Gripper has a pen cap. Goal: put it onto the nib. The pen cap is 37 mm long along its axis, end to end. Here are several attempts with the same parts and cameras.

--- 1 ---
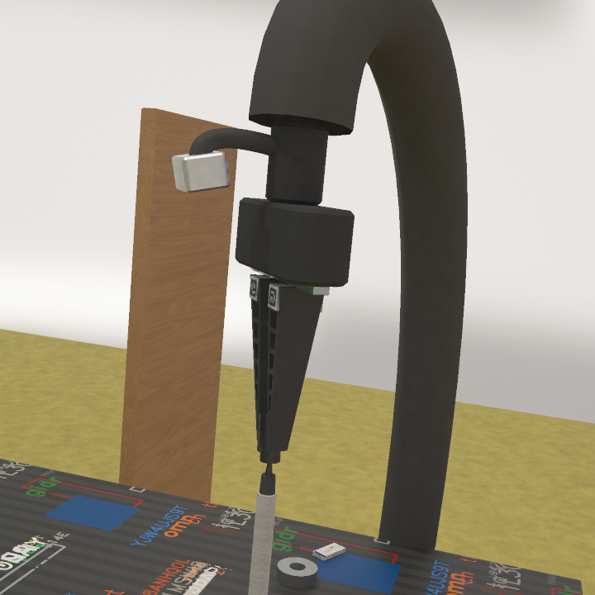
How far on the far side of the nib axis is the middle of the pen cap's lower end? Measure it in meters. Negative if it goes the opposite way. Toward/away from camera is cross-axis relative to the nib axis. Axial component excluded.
-0.0002
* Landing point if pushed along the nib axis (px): [269, 463]
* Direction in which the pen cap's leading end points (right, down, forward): [-0.06, 0.99, 0.09]
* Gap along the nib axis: 0.0018 m

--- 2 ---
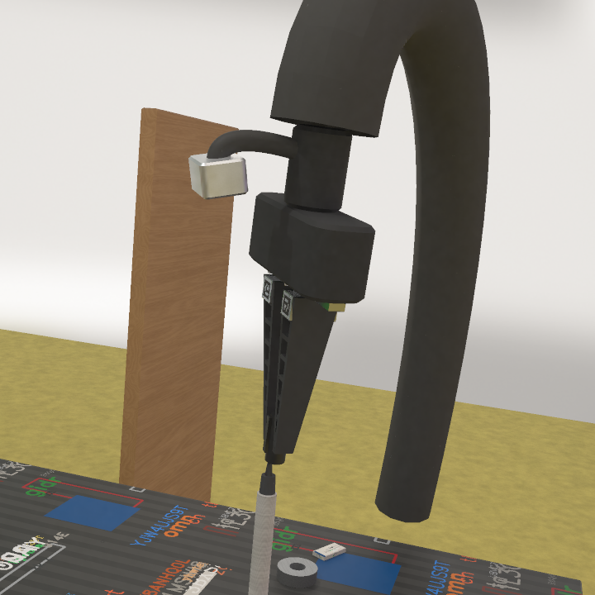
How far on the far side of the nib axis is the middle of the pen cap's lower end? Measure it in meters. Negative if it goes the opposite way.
+0.0021
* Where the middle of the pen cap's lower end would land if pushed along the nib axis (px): [274, 462]
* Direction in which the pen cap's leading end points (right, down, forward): [-0.13, 0.96, 0.25]
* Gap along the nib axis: 0.0018 m

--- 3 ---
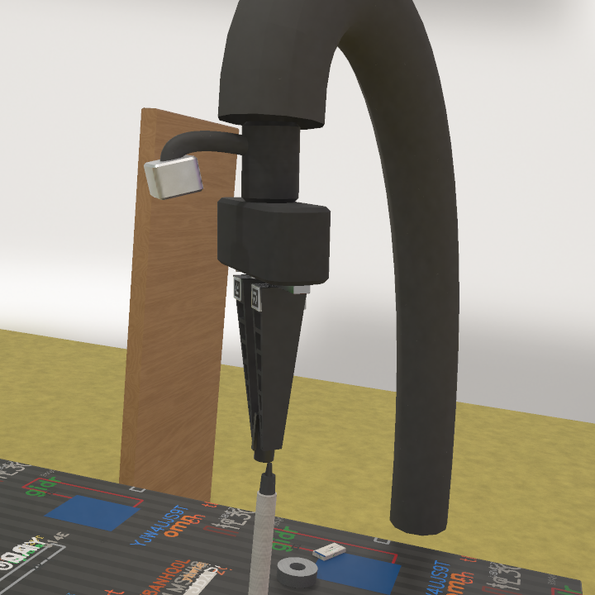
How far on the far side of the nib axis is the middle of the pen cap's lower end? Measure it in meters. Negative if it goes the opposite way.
+0.0016
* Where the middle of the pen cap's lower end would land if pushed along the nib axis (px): [263, 461]
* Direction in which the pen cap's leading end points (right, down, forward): [-0.10, 0.98, 0.19]
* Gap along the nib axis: 0.0023 m

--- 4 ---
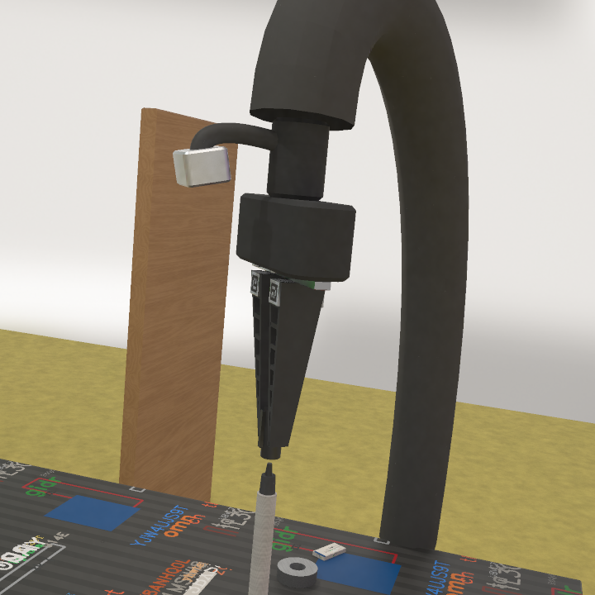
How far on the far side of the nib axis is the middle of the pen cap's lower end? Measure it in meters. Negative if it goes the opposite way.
0.0000
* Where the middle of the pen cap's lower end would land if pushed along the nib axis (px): [269, 463]
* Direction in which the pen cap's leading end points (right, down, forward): [-0.09, 0.98, 0.15]
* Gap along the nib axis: 0.0052 m

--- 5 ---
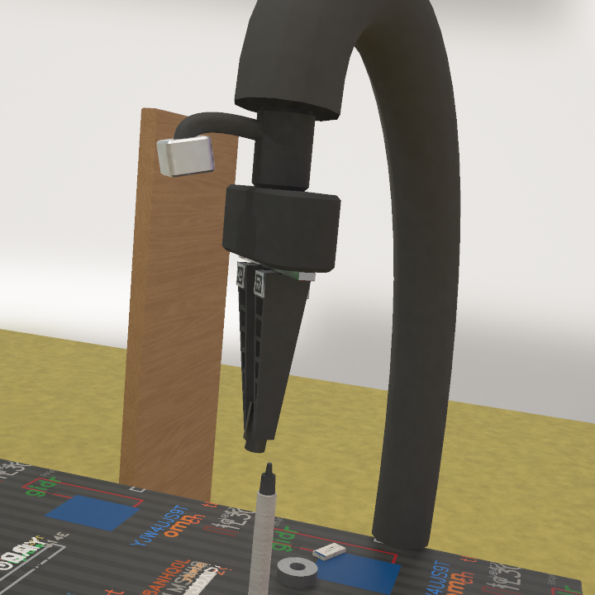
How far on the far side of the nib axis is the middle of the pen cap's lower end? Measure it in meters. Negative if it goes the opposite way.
-0.0051
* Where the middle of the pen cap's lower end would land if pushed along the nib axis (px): [253, 464]
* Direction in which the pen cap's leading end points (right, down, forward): [-0.19, 0.98, 0.11]
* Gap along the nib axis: 0.0111 m

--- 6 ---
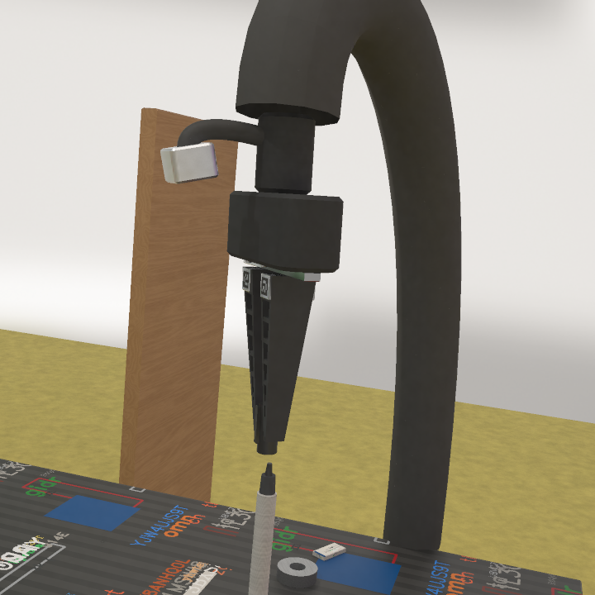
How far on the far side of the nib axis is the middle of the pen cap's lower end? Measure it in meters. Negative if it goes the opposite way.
+0.0006
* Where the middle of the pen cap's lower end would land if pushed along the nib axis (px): [265, 462]
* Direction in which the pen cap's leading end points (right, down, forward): [-0.06, 0.99, 0.13]
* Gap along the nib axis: 0.0083 m

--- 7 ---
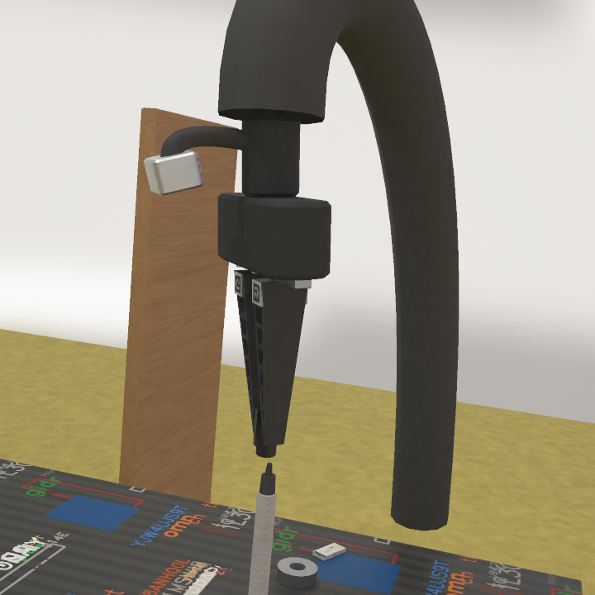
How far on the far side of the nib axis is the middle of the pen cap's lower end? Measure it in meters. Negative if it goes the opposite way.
+0.0032
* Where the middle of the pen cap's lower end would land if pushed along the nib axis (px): [265, 461]
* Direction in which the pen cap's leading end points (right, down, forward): [-0.08, 0.97, 0.24]
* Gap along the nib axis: 0.0059 m

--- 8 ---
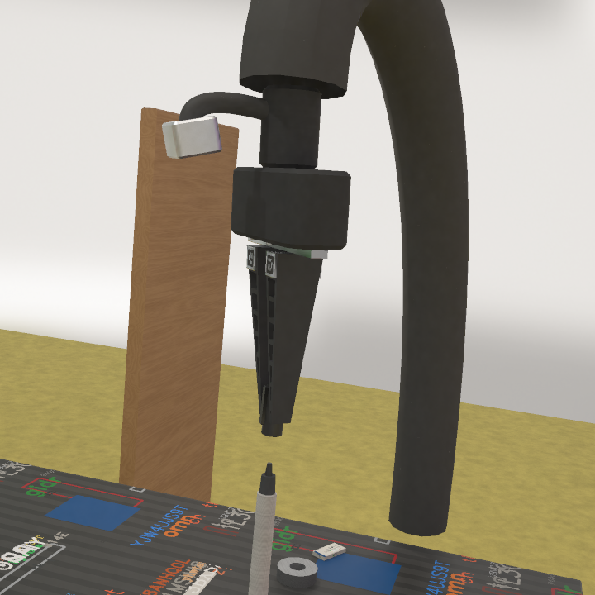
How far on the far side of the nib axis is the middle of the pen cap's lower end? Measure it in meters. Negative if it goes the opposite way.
-0.0092
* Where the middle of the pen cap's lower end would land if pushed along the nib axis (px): [268, 467]
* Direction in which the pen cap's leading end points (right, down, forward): [-0.12, 0.98, 0.15]
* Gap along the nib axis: 0.0256 m
